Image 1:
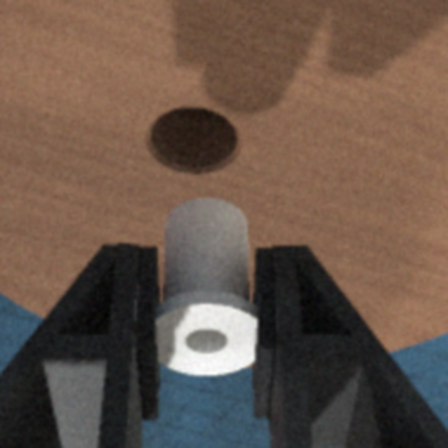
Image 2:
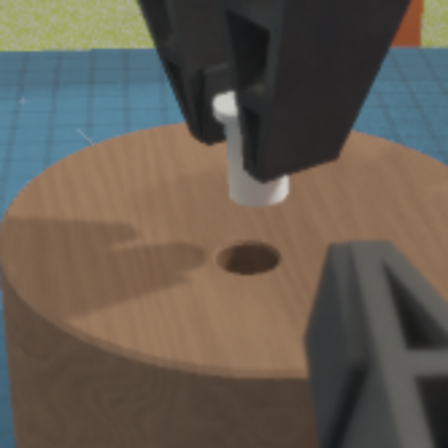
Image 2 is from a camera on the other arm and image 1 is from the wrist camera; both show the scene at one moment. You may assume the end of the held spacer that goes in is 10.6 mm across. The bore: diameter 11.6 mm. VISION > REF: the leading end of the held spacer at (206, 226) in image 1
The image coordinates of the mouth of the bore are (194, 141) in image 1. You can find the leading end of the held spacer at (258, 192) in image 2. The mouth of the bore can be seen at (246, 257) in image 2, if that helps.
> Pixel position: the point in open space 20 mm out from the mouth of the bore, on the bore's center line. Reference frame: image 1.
(188, 262)
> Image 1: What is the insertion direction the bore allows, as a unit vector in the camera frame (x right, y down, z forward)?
[-0.04, -0.83, 0.56]
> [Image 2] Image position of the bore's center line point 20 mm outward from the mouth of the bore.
(249, 159)
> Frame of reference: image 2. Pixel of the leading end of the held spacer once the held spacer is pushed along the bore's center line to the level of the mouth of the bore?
(256, 248)
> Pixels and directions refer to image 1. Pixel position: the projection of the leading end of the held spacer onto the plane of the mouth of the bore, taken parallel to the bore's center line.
(209, 159)
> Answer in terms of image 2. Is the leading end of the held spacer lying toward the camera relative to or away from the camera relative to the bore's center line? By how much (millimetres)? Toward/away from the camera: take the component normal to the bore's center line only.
Away, 3.5 mm
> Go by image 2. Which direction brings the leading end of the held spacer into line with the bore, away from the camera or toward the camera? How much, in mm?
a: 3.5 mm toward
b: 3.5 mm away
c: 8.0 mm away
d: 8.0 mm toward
a
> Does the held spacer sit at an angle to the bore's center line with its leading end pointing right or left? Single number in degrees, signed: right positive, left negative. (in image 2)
3.8
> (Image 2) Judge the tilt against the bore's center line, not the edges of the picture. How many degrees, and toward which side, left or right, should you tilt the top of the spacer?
3.8 degrees, right
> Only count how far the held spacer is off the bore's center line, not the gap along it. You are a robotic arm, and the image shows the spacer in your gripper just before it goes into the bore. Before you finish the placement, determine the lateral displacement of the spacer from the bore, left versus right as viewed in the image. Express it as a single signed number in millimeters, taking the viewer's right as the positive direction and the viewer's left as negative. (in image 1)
+2.1 mm
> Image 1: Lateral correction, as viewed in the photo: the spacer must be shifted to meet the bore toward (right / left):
Left
